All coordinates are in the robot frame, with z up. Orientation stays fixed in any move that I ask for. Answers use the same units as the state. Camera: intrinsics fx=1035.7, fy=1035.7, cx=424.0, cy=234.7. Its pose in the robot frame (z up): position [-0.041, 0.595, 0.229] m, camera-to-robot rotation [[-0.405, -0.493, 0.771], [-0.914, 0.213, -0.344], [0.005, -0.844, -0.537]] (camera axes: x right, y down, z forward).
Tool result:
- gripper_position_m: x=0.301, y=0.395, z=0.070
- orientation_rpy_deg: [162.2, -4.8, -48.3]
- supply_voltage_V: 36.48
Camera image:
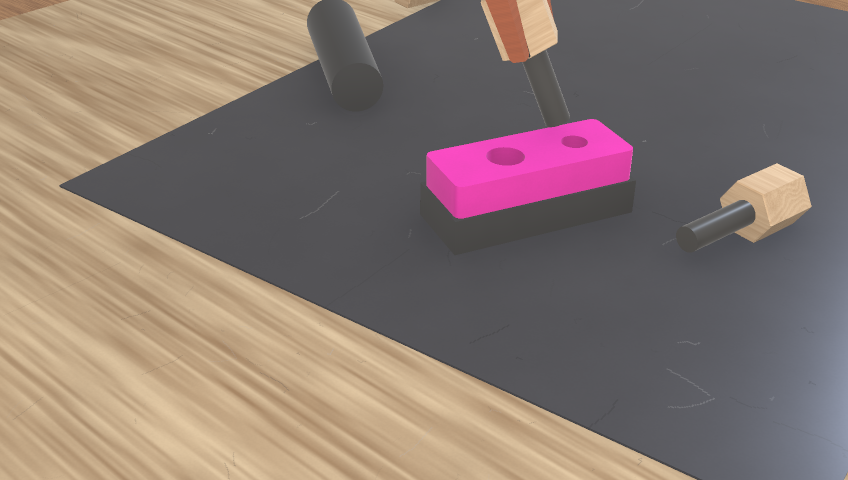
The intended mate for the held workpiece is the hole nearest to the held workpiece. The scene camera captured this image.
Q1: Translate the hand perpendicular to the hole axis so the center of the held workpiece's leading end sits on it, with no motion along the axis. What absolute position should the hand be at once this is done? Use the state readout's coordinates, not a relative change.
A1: x=0.292, y=0.392, z=0.070
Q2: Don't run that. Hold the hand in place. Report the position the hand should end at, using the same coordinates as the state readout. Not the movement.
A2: x=0.301, y=0.395, z=0.070
